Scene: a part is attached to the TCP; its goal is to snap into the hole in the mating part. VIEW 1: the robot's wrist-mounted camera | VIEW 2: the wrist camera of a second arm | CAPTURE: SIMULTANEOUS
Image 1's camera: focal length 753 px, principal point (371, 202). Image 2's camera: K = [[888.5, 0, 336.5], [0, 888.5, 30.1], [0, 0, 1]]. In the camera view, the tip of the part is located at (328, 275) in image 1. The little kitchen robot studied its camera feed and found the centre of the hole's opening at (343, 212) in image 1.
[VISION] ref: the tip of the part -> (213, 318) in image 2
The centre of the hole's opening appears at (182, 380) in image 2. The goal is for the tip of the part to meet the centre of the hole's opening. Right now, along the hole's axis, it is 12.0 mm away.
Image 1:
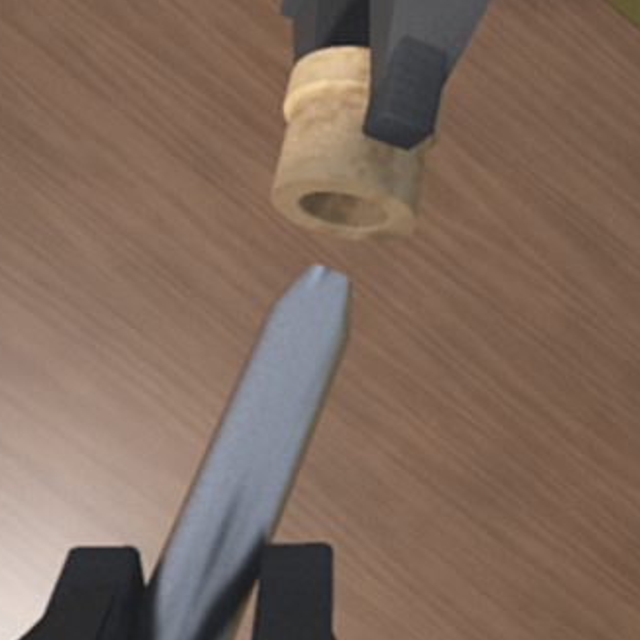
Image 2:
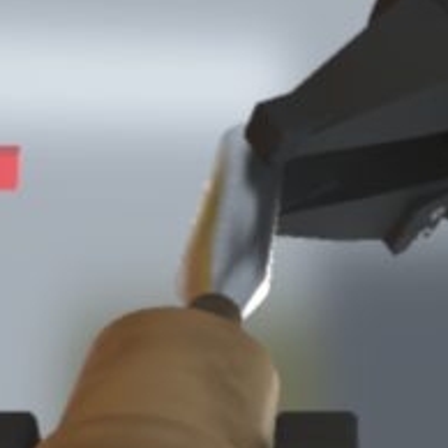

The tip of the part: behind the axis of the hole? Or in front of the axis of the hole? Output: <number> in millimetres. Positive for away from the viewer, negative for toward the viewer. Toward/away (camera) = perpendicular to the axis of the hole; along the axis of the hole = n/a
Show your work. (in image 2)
Image 2: tip at (213, 318), hole at (182, 380)
Image 1: tip at (328, 275), hole at (343, 212)
Let g be the gap along the axis, d the offset away from image 2's camera, and s the offset to the right in image 2
s ≈ 1.8 mm
In image 2 it looks 8.9 mm out along the axis: 0.76 g - 0.65 d + 0.01 s = 8.9
In image 1 it looks -0.3 mm across the axis (right is positive): -1.0 d + 0.02 s = -0.3
Solving: g = 12.0 mm, d = 0.3 mm
=> +0.3

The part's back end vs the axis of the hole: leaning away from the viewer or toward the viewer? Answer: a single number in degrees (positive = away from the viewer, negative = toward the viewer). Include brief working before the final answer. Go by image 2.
Tip at (213, 318)
50 mm back along its center line: (247, 168)
If it were straight, that would be at (263, 128)
The difference has a component of 39.4 px away from the viewer
At about 4.28 px/mm, that's 39.4 / 4.28 = 9.2 mm
Its back end leans asin(9.2 / 50) = 11° that way, so its tip points toward the viewer
=> +11

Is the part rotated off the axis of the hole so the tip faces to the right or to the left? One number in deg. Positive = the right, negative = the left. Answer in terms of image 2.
+1
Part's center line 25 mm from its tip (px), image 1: (267, 425)
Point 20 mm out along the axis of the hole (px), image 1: (320, 326)
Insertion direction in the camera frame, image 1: [0.17, -0.91, 0.39]
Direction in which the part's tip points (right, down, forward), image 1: [0.35, -0.86, 0.38]
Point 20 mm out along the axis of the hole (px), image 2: (212, 274)
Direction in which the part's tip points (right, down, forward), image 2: [0.00, 0.28, -0.96]
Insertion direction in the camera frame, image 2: [-0.07, 0.44, -0.90]
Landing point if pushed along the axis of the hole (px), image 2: (195, 385)
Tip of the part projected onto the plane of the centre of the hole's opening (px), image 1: (342, 208)

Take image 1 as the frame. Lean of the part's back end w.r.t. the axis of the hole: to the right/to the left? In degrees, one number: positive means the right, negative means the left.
-11

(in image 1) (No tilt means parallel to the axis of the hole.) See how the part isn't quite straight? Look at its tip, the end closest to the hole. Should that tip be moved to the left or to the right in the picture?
Left
